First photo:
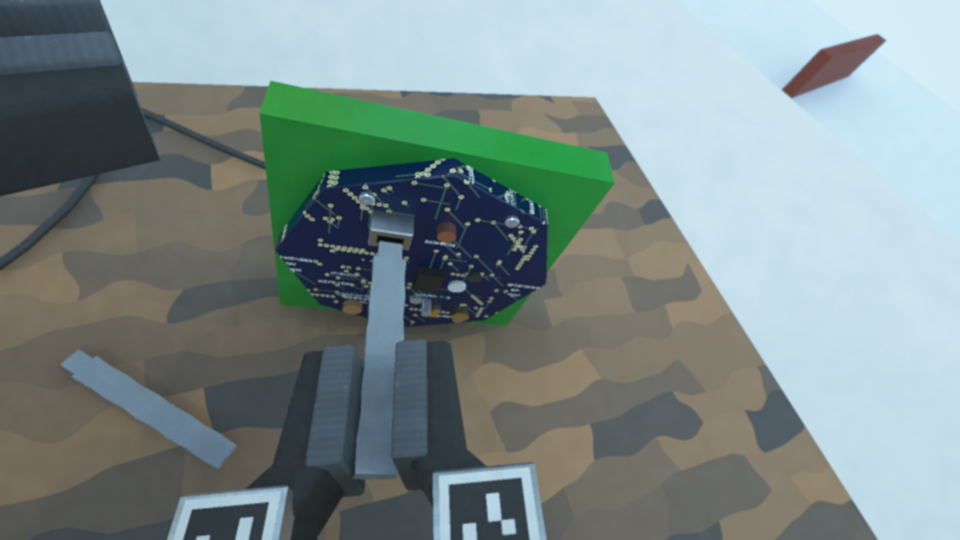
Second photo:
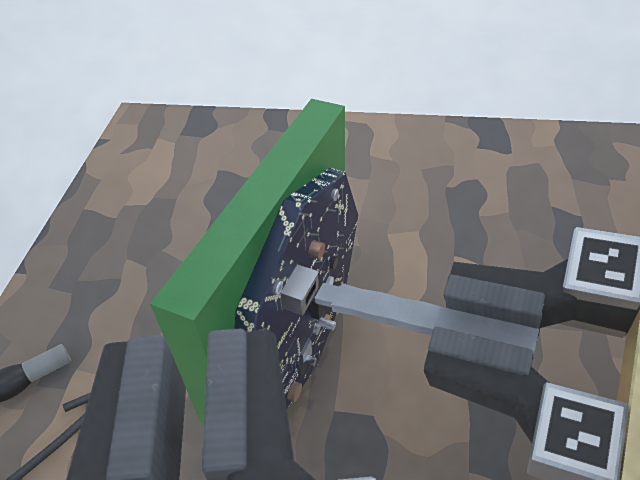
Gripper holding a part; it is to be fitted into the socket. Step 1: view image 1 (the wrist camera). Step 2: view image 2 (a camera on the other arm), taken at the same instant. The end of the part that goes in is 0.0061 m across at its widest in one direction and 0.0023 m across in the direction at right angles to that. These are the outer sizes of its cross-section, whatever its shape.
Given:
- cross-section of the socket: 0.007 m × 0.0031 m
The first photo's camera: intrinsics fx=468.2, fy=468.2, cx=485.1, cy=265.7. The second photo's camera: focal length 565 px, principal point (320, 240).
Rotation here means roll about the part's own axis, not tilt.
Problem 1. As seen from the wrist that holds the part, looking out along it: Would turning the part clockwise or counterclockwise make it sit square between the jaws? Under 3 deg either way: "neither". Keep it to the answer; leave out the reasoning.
Counterclockwise
